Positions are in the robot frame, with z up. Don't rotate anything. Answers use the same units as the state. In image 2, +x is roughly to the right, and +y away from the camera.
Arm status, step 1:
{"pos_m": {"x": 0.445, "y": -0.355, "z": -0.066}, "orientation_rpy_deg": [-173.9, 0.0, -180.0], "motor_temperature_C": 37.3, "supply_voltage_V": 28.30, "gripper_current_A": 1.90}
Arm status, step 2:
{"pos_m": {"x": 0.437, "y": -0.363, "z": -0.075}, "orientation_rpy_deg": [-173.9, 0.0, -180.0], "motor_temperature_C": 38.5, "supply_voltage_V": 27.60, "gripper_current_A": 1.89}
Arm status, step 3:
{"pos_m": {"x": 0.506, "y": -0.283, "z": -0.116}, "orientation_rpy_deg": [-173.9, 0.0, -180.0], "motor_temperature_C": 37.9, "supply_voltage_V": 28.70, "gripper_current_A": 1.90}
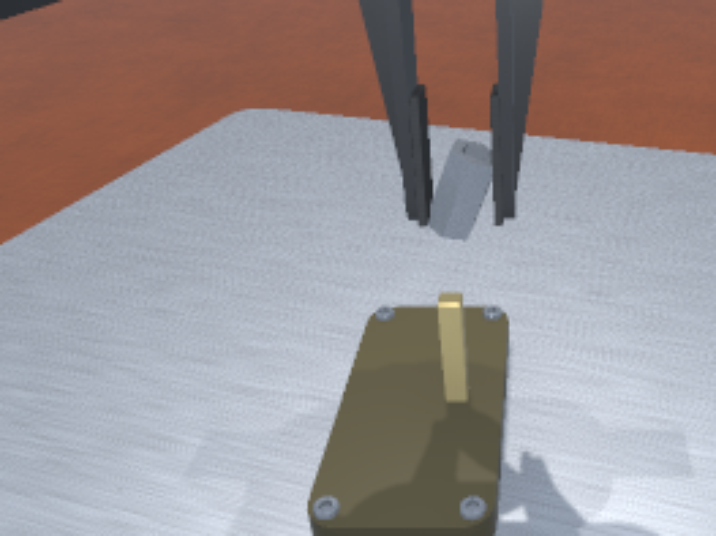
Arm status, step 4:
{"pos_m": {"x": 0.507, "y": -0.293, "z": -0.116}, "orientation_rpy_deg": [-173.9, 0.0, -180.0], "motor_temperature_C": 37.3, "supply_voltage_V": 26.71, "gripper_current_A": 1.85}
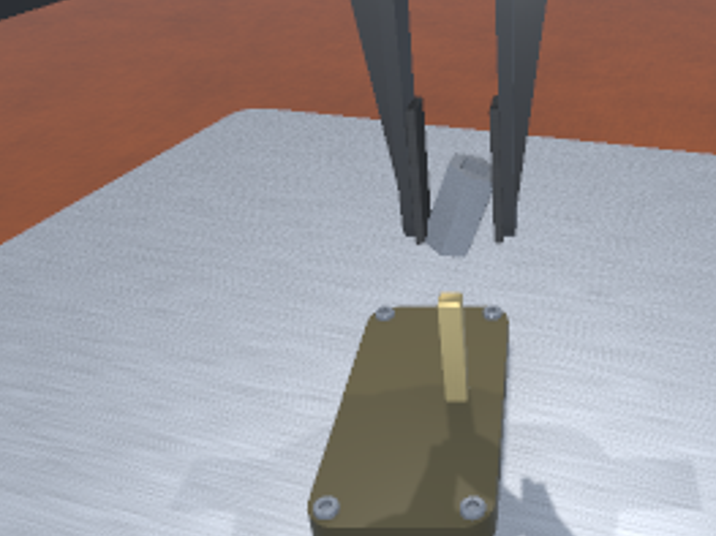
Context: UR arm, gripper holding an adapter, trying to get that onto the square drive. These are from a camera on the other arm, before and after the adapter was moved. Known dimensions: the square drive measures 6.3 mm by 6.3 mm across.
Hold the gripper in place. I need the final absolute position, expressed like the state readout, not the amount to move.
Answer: {"x": 0.507, "y": -0.293, "z": -0.116}
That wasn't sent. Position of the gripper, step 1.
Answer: {"x": 0.445, "y": -0.355, "z": -0.066}
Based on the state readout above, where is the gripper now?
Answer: {"x": 0.507, "y": -0.293, "z": -0.116}
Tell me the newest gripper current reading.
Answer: 1.85 A
